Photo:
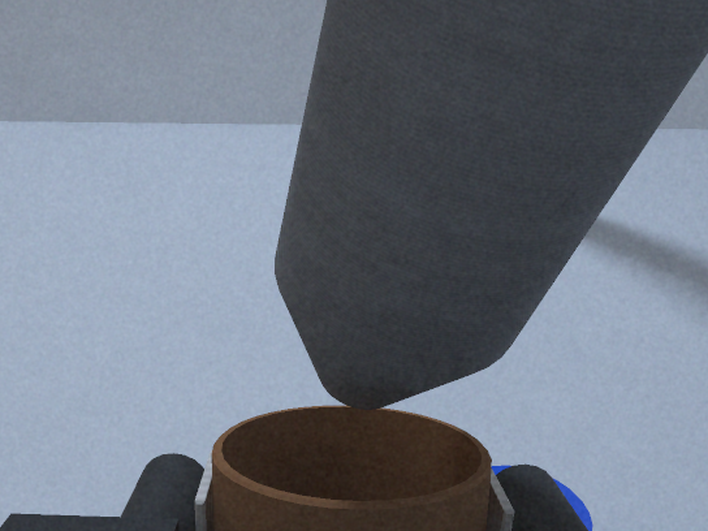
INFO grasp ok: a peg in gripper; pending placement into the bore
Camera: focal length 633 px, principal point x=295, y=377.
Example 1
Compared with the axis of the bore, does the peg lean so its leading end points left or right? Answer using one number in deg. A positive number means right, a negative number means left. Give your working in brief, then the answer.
Leading end at x=359, y=374
30 mm back along its center line: x=431, y=202
If it were straight, that would be at x=366, y=155
The difference has a component of 58.6 px right
At about 8.41 px/mm, that's 58.6 / 8.41 = 7.0 mm
Its back end leans asin(7.0 / 30) = 13° that way, so its leading end points left
Final answer: -13
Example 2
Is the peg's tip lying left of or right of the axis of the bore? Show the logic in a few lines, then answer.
Leading end at x=359, y=374, bore at x=349, y=444
Gap along the axis ≈ 8.7 mm
Pushed straight in, it lands at x=357, y=432
Its miss has a component of 7.9 px right
Scale that way ≈ 6.99 px/mm
Offset = 7.9 / 6.99 = 1.1 mm
Final answer: right
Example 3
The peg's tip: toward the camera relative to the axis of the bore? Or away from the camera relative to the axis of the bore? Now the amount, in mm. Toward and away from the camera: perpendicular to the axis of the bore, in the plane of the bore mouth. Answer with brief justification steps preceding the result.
Leading end at x=359, y=374, bore at x=349, y=444
Gap along the axis ≈ 8.7 mm
Pushed straight in, it lands at x=357, y=432
Its miss has a component of 13.1 px away from the camera
Scale that way ≈ 2.39 px/mm
Offset = 13.1 / 2.39 = 5.5 mm
Final answer: away, 5.5 mm
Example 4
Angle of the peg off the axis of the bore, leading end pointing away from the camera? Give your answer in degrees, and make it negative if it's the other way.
35
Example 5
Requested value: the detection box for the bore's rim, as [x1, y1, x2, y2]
[222, 407, 481, 500]
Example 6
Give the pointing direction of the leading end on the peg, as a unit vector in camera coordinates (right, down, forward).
[-0.18, 0.62, 0.77]
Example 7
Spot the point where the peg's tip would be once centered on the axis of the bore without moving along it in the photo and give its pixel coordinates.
x=351, y=384
